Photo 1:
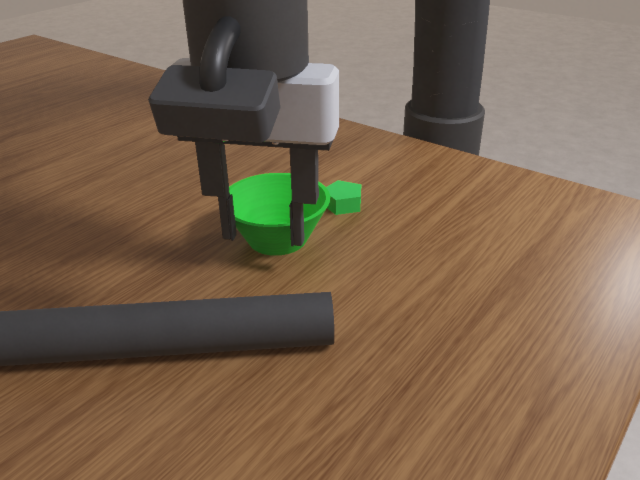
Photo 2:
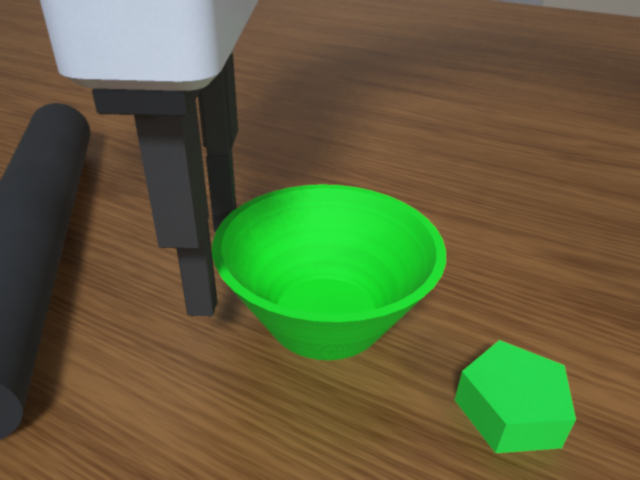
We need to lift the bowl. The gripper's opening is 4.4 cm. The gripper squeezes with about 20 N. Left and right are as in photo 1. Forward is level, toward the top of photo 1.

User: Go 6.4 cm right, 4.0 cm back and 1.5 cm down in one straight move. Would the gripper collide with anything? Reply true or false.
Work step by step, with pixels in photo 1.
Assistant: Path of the gripper's tip: (263, 240) to (351, 289)
Height above the table: 2.7 cm to 1.2 cm
Nothing is in the way.
Answer: false
